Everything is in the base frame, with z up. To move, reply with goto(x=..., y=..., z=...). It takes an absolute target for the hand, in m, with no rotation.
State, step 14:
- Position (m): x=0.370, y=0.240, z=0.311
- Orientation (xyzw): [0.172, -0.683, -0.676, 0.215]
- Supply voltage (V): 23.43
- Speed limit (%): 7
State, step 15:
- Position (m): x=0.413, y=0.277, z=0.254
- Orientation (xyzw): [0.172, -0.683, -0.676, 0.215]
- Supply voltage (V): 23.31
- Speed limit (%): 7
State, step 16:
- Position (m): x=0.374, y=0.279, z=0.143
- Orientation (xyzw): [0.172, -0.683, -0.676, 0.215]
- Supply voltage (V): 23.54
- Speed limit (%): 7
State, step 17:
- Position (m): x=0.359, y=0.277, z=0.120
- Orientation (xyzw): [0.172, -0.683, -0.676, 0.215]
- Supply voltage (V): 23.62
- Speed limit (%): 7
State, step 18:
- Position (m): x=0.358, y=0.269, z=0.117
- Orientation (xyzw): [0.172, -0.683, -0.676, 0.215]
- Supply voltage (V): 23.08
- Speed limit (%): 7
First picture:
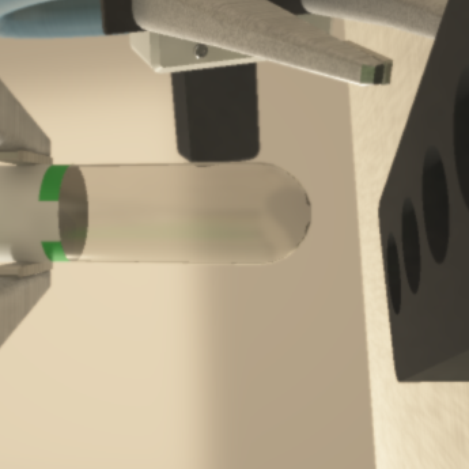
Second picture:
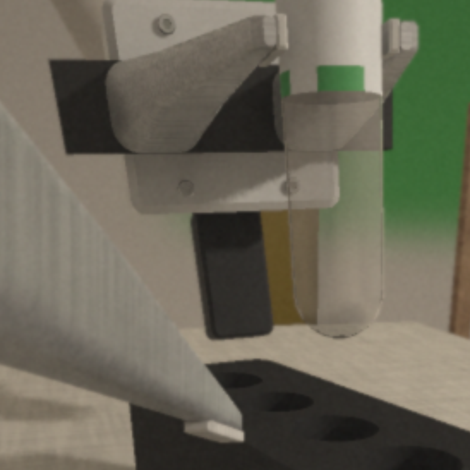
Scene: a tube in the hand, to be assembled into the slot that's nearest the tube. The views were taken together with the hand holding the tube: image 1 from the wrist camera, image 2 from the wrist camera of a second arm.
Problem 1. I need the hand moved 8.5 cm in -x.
goto(x=0.273, y=0.269, z=0.117)
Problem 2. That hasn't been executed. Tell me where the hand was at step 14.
x=0.370, y=0.240, z=0.311
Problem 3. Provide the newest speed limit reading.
7%
